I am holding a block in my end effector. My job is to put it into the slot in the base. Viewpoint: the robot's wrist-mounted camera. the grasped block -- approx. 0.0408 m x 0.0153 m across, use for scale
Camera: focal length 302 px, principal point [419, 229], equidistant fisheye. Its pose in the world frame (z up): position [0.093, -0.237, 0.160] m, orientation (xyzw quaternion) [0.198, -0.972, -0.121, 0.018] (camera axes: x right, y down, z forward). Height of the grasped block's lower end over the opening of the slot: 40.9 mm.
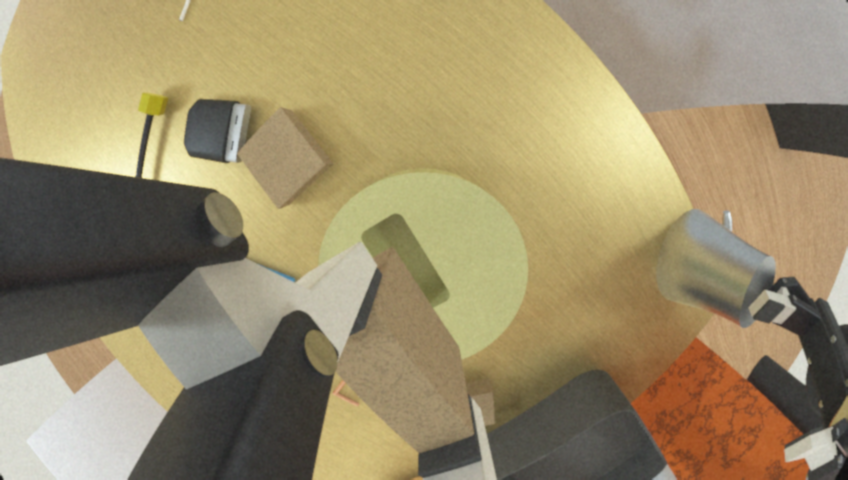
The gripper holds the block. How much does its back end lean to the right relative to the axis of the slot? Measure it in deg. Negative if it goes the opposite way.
0.0
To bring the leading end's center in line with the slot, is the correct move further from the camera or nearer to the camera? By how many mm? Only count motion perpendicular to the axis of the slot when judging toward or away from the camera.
Further, 1 mm
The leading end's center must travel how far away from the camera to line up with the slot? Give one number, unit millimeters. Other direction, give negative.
1
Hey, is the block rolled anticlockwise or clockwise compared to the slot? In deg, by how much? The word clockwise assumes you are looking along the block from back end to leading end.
0.0°
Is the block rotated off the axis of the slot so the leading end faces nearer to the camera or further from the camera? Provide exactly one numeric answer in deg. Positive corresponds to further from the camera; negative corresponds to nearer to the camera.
-0.1
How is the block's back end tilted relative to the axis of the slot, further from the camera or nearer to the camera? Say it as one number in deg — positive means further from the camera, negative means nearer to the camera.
0.1
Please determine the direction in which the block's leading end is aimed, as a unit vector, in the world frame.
[0.00, 0.00, -1.00]
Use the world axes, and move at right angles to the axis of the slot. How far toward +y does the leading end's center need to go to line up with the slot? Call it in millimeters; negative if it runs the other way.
2
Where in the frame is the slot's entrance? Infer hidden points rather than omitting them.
[406, 267]
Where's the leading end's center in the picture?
[407, 312]
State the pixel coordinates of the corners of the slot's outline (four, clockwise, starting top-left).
[358, 234], [398, 210], [453, 297], [413, 317]
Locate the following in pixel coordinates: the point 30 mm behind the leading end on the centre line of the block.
[401, 378]
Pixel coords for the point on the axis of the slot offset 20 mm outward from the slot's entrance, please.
[403, 287]
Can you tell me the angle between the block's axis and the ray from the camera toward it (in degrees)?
30.1°
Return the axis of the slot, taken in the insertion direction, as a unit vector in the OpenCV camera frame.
[0.01, -0.24, 0.97]
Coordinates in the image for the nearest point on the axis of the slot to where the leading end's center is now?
[399, 315]
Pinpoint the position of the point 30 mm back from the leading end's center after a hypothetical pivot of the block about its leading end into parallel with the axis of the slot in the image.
[401, 378]
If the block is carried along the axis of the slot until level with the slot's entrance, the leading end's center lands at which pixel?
[412, 265]
